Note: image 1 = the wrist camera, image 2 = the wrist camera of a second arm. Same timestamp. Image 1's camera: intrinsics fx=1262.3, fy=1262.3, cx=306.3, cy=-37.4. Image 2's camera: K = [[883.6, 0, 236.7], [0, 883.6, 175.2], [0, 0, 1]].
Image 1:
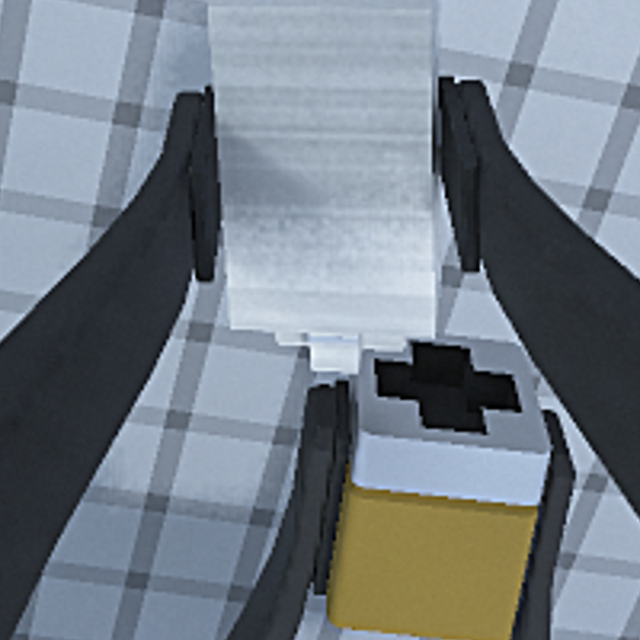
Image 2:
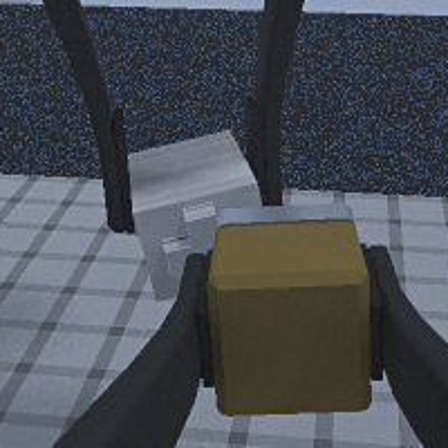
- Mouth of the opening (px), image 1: (446, 385)
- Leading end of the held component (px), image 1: (343, 335)
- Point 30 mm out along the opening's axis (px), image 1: (486, 173)
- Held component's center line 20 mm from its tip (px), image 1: (337, 191)
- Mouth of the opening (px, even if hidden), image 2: (287, 267)
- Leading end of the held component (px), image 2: (210, 256)
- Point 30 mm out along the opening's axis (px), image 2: (284, 210)
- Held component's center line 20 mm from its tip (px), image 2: (199, 219)
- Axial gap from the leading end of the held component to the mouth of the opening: 5.8 mm
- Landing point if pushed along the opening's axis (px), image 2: (207, 268)
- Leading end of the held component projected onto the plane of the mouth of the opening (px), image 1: (337, 374)

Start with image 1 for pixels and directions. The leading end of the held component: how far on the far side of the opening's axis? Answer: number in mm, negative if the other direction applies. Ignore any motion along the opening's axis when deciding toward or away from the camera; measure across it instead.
-2.7

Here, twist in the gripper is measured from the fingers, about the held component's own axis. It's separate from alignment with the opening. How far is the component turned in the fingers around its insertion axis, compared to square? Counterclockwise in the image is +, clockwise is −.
-8°

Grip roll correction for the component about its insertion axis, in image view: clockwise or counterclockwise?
counterclockwise

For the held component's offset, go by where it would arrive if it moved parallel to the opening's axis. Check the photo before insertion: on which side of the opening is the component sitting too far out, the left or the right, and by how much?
The left, 13.9 mm

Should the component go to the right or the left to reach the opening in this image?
The right

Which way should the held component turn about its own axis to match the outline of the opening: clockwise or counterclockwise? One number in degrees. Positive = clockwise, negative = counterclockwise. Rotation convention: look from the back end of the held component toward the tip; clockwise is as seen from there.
-8
